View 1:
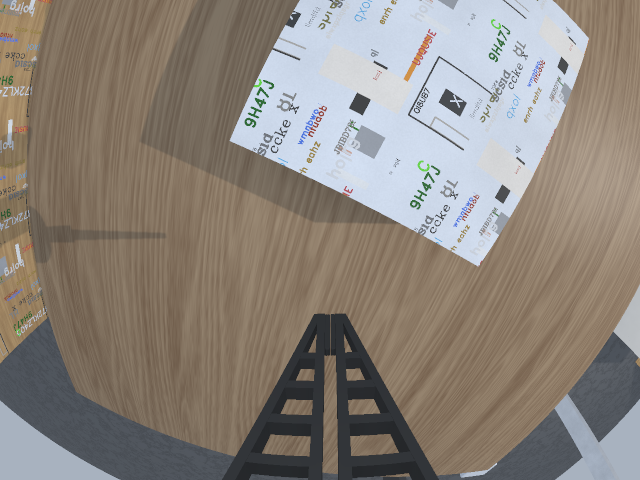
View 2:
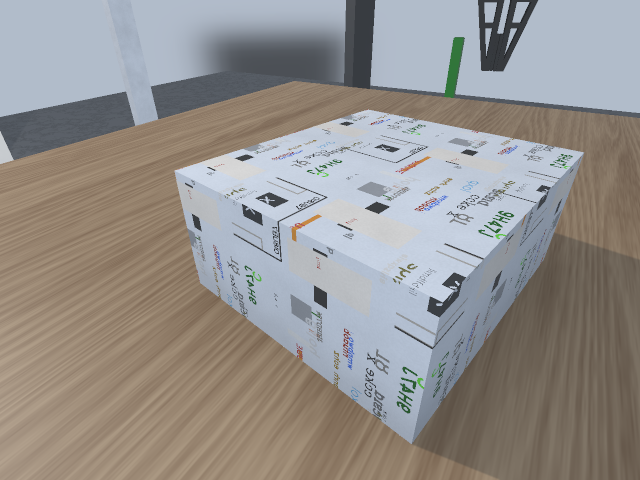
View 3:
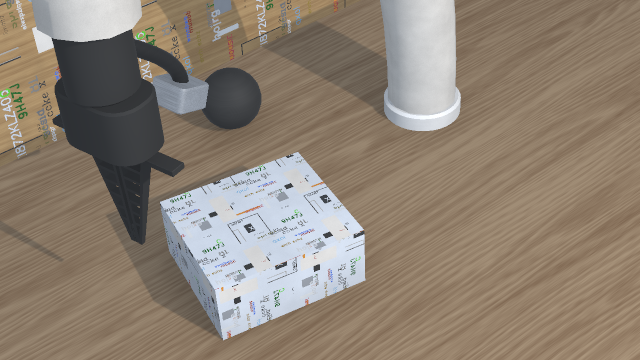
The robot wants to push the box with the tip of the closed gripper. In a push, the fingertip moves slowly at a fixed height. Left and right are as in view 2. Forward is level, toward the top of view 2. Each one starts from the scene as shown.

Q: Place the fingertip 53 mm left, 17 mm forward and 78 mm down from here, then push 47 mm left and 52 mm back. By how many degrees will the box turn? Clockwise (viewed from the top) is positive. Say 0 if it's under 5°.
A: -24

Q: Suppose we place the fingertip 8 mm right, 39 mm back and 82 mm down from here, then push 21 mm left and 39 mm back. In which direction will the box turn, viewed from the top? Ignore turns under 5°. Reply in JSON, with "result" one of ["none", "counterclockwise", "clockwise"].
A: {"result": "clockwise"}

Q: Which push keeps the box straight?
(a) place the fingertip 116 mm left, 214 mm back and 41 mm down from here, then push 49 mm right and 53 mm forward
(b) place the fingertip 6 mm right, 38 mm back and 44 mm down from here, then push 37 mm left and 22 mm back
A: (b)

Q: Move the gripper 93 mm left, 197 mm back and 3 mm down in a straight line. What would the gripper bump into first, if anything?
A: Nothing

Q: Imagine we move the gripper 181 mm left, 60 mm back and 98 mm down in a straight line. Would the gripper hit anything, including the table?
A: Yes.

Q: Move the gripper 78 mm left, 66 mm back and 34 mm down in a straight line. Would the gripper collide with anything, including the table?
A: Yes.
